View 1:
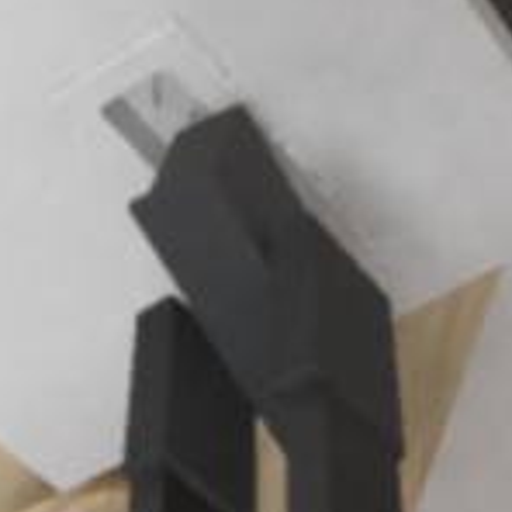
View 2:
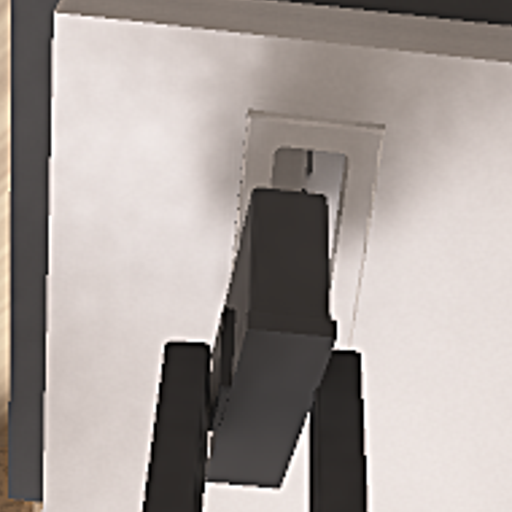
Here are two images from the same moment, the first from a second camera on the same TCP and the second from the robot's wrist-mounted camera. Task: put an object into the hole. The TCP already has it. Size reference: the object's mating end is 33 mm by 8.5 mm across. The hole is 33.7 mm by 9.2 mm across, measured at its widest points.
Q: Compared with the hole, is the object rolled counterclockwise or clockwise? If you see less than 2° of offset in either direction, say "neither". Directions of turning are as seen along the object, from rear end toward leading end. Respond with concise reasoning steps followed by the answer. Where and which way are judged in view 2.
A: Across its leading end, its midline runs from (232, 268) to (303, 276)
Matched to the hole, that would run from (232, 270) to (303, 274)
So it's rolled about 4° clockwise
So: Clockwise

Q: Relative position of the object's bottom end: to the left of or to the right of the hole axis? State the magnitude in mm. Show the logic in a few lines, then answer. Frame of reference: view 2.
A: Leading end at (267, 272), hole at (298, 263)
Gap along the axis ≈ 8.4 mm
Pushed straight in, it lands at (271, 231)
Its miss has a component of 28.7 px left
Scale that way ≈ 7.91 px/mm
Offset = 28.7 / 7.91 = 3.6 mm
So: 3.6 mm left

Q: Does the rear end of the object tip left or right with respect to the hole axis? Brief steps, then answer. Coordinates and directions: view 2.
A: Leading end at (267, 272)
10 mm back along its center line: (266, 348)
If it were straight, that would be at (263, 327)
The difference has a component of 4.3 px right
At about 8.9 px/mm, that's 4.3 / 8.9 = 0.5 mm
Its rear end leans asin(0.5 / 10) = 3° that way, so its leading end points left
So: Right

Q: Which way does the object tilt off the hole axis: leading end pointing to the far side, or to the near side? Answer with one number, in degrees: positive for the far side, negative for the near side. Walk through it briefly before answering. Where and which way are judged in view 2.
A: Leading end at (267, 272)
10 mm back along its center line: (266, 348)
If it were straight, that would be at (263, 327)
The difference has a component of 23.3 px to the far side
At about 7.06 px/mm, that's 23.3 / 7.06 = 3.3 mm
Its rear end leans asin(3.3 / 10) = 19° that way, so its leading end points to the near side
So: -19

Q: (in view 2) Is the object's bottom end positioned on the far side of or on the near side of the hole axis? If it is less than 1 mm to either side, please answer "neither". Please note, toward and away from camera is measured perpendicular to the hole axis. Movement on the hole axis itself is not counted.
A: Near side

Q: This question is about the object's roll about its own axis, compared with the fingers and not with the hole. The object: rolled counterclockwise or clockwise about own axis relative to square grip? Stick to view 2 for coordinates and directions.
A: Clockwise
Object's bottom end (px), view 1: (284, 246)
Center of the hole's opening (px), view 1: (225, 187)
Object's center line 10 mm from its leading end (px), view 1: (271, 294)
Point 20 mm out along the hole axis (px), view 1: (240, 318)
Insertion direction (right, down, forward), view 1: [-0.09, -0.70, 0.70]
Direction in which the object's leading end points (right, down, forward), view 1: [0.15, -0.51, 0.85]
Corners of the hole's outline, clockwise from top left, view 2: (275, 145), (350, 154), (319, 370), (250, 362)
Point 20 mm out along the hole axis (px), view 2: (292, 372)
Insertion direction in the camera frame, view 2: [0.07, -0.41, 0.91]
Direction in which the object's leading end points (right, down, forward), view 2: [0.03, -0.69, 0.72]
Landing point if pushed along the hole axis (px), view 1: (276, 194)
